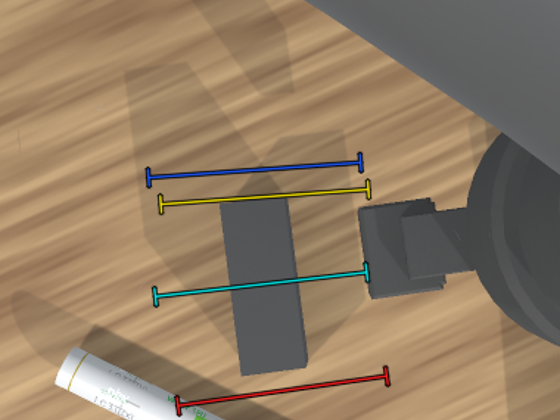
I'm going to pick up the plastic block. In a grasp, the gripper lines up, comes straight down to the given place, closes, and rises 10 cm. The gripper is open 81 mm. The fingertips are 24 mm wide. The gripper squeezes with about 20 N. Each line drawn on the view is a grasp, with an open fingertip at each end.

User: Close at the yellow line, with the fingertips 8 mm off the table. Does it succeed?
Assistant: Yes.
